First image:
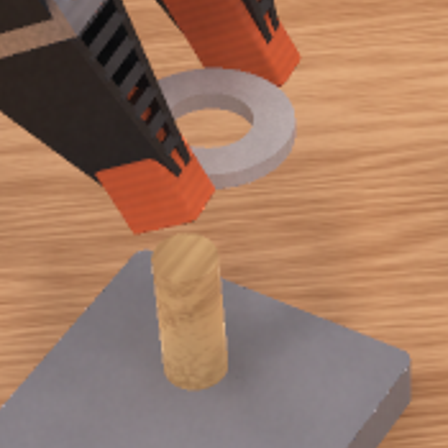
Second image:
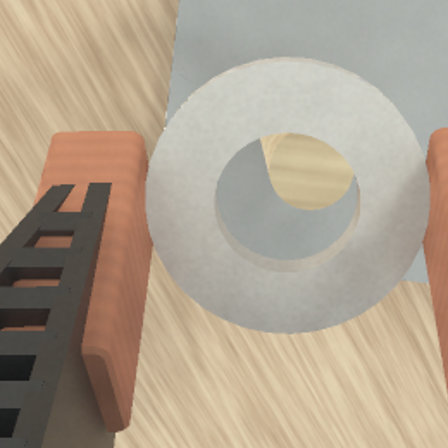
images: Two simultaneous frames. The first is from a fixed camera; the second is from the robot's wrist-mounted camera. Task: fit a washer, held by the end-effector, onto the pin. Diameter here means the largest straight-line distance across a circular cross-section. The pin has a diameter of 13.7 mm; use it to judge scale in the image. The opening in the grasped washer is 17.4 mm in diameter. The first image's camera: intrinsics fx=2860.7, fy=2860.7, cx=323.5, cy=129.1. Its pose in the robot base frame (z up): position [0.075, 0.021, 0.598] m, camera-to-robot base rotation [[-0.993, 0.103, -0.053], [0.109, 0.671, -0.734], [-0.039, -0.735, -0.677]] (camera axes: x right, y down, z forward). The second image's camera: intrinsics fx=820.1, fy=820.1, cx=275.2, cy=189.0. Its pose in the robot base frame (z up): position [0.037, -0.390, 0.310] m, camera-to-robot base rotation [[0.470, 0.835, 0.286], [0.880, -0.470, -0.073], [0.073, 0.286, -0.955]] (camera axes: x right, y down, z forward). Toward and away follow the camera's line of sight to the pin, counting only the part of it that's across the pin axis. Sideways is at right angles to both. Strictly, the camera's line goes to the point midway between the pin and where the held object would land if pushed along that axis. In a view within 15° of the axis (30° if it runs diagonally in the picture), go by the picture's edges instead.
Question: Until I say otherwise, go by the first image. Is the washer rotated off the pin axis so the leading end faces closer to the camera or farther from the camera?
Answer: Closer

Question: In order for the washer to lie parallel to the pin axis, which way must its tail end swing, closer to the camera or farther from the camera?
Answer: Closer

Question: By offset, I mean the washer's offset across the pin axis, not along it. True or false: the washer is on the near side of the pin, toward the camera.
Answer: False
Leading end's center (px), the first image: [210, 136]
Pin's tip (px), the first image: [184, 257]
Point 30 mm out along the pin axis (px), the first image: [173, 150]
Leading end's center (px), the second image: [287, 194]
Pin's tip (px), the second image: [311, 169]
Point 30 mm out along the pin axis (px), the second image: [339, 232]
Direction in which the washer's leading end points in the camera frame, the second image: [0.00, -0.29, 0.96]
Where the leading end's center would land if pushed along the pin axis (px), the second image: [270, 139]
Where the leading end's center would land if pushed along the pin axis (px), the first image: [219, 241]

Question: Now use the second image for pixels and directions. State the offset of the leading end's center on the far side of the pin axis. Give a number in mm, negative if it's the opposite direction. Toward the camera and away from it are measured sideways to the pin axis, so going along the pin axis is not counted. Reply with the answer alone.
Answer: -6.9

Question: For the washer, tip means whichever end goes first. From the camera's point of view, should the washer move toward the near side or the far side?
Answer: Toward the far side.
